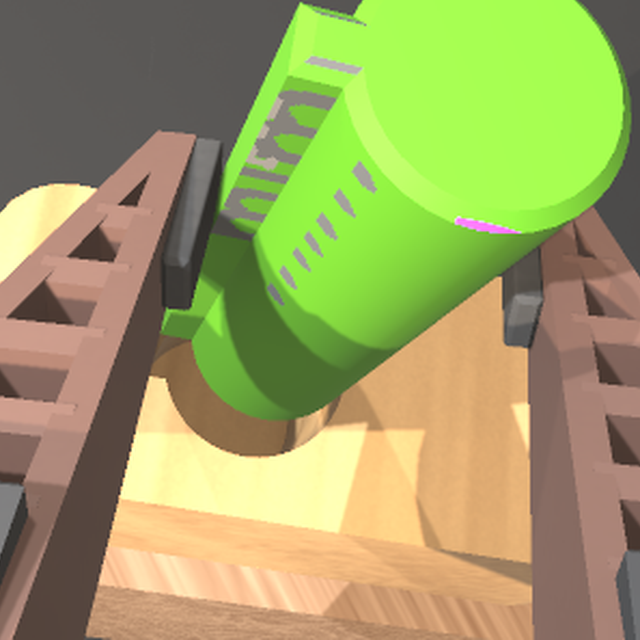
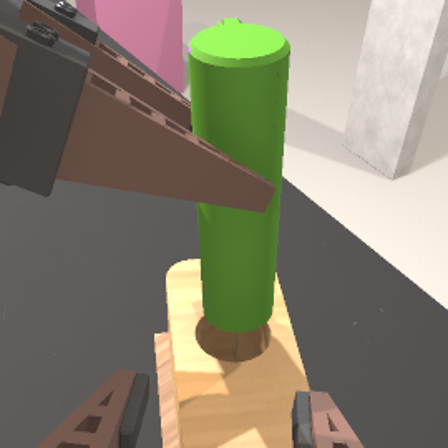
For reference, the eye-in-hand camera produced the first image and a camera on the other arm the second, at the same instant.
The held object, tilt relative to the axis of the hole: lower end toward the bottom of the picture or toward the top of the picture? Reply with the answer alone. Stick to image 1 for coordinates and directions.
Up
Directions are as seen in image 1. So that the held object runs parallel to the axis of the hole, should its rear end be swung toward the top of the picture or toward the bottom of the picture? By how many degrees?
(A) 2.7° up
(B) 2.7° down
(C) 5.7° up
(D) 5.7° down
A
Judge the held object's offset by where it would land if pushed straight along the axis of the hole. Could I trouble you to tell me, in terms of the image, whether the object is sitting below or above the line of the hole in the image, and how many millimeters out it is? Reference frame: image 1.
Above, 0.9 mm
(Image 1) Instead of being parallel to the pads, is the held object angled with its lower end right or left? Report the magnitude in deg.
13.0° left
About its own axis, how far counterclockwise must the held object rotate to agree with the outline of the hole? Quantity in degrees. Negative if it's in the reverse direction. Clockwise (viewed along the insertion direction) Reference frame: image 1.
0.0
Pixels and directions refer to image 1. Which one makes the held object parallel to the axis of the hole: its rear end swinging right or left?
Right
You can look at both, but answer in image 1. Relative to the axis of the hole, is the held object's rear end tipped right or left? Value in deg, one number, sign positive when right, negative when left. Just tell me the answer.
-1.8
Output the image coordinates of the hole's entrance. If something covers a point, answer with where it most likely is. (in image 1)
(257, 362)
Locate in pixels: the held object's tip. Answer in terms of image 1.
(275, 335)
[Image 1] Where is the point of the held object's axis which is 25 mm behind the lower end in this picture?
(322, 280)
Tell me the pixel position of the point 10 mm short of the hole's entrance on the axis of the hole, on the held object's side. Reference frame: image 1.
(274, 342)
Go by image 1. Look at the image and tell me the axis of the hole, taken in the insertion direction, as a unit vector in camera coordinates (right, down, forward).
[-0.31, 0.43, 0.85]
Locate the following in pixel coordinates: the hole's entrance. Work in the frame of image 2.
(233, 333)
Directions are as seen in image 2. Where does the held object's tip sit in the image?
(238, 310)
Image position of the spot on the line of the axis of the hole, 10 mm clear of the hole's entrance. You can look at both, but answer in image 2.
(234, 310)
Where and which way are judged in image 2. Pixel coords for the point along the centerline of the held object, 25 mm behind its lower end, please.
(238, 243)
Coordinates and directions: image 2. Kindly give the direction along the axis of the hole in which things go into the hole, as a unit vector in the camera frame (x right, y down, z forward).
[-0.05, 0.64, 0.76]
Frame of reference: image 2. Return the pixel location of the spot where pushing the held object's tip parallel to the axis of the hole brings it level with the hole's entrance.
(236, 332)
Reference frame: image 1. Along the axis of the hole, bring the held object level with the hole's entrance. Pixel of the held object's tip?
(258, 356)
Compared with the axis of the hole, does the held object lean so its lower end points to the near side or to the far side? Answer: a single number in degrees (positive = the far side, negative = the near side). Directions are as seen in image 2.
-0.9
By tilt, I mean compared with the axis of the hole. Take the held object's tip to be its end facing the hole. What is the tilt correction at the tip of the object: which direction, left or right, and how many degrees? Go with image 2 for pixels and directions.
Left, 3.1°
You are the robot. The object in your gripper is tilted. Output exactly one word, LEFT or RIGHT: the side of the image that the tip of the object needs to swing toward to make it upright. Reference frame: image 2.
LEFT
